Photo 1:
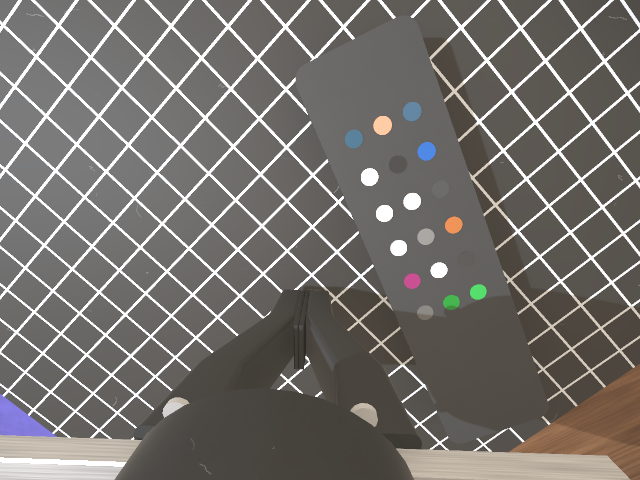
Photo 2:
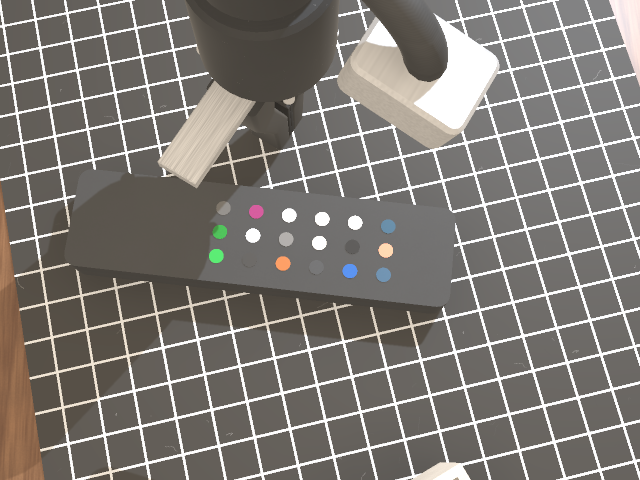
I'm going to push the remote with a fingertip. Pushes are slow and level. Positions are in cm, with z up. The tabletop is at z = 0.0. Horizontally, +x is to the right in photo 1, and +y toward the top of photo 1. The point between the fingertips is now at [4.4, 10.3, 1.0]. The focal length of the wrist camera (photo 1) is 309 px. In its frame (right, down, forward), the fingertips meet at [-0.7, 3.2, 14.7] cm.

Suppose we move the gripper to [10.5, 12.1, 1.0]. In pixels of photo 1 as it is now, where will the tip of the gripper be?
[439, 272]

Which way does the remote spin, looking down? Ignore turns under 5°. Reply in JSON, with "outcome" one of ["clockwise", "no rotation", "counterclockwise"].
{"outcome": "counterclockwise"}

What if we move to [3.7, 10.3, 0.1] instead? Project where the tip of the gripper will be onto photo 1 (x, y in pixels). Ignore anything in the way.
[293, 299]
